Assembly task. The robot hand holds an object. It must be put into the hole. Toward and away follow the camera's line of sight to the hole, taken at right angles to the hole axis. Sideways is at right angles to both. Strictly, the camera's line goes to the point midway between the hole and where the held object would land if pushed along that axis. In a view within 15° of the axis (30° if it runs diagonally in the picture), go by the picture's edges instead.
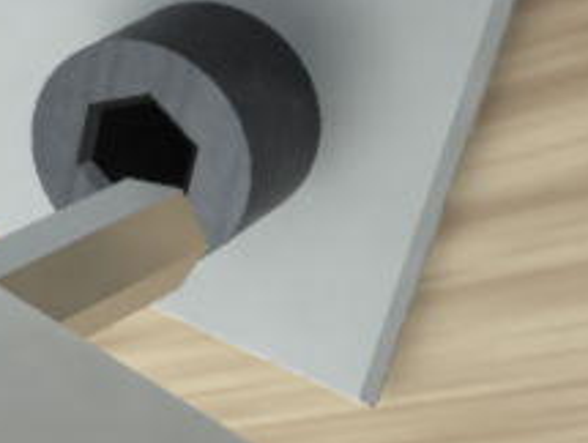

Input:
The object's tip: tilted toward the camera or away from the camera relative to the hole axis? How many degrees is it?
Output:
2.1° toward

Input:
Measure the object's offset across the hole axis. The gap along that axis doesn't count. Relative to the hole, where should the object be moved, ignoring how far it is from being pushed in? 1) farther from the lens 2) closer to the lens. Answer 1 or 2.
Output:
1

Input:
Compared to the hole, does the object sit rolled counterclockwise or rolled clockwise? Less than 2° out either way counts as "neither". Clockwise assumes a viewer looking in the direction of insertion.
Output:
clockwise

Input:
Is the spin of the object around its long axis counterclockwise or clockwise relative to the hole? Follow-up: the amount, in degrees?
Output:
16.2° clockwise

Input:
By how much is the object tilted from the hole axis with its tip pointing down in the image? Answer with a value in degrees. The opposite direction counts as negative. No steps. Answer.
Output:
4.4
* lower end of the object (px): (158, 231)
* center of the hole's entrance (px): (135, 156)
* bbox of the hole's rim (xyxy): [86, 105, 186, 206]
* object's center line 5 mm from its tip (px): (91, 264)
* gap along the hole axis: 12.6 mm
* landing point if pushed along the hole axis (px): (289, 144)
